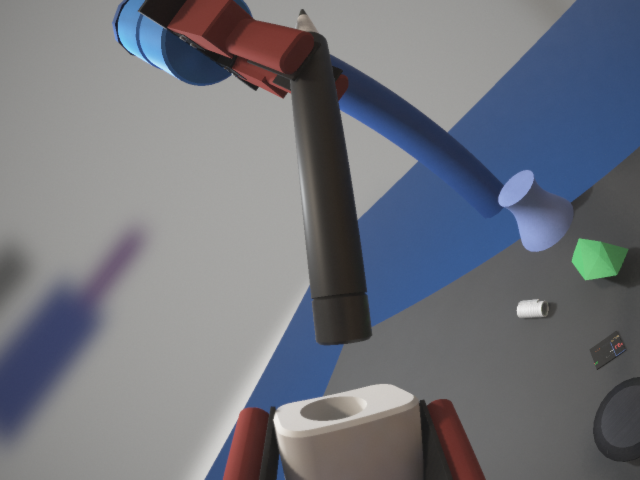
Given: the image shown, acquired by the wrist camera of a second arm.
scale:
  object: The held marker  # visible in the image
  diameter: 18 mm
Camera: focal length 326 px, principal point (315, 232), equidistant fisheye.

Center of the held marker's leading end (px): (344, 341)
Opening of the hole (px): (333, 407)
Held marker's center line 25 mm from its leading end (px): (335, 264)
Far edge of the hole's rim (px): (332, 397)
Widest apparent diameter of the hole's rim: 67 px
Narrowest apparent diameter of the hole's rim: 23 px
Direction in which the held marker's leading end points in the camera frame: [0.11, 0.97, -0.24]
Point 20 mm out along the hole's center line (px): (323, 342)
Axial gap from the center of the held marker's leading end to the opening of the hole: 17.7 mm
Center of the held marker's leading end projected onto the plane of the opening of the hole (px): (351, 393)
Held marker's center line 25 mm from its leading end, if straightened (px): (333, 264)
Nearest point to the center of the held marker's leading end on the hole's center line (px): (325, 350)
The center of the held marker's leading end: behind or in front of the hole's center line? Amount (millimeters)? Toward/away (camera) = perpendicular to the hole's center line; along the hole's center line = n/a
11.4 mm behind
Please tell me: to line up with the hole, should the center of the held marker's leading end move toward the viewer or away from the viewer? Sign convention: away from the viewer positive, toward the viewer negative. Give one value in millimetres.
-11.4
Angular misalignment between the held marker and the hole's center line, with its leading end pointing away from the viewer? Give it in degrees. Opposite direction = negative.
-4
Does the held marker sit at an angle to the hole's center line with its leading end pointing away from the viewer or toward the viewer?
Toward
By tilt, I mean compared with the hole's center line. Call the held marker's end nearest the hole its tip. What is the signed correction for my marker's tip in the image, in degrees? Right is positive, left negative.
2°
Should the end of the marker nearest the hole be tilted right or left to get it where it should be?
right
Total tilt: 4 degrees
